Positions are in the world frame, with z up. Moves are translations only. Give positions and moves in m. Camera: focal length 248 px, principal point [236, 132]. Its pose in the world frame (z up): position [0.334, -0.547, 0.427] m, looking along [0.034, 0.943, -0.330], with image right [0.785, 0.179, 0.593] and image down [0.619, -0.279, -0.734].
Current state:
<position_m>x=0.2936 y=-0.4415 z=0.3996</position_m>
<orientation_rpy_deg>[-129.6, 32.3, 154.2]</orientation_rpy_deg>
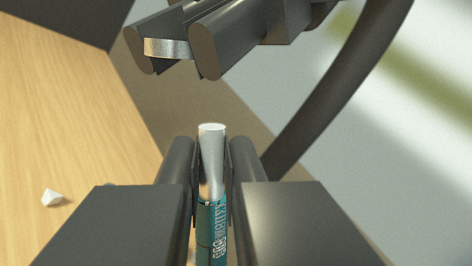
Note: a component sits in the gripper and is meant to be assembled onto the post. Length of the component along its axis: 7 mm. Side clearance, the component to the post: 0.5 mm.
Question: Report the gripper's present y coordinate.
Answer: -0.4415
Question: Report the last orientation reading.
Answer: [-129.6, 32.3, 154.2]
